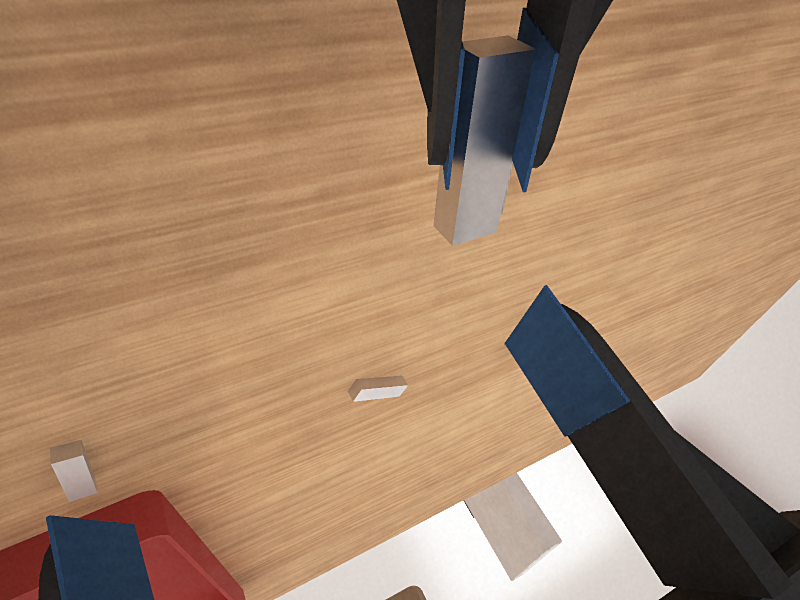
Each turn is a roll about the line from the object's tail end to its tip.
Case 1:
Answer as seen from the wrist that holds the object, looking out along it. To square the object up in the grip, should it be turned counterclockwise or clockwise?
clockwise
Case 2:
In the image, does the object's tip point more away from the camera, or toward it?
away
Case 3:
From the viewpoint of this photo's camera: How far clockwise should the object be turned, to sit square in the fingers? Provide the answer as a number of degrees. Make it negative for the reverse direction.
28
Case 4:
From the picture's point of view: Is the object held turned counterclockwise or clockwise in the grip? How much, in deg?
counterclockwise, 28 degrees
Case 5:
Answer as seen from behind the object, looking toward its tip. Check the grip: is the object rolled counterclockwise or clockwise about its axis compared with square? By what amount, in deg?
counterclockwise, 28 degrees
